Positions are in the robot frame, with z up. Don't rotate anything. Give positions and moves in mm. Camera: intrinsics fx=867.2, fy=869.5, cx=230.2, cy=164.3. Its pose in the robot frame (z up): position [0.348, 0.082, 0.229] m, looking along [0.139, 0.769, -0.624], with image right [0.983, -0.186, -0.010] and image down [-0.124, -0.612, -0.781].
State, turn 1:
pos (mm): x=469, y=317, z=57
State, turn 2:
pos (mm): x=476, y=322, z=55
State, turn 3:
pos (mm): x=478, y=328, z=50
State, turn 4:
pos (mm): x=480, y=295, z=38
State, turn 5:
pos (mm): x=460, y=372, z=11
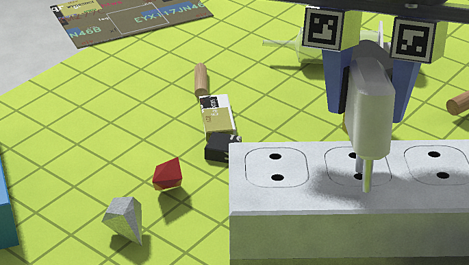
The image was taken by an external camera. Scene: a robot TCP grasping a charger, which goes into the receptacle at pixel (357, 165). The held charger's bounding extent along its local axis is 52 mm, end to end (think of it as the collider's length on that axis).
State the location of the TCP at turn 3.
x=478, y=328, z=50

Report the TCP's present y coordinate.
372 mm
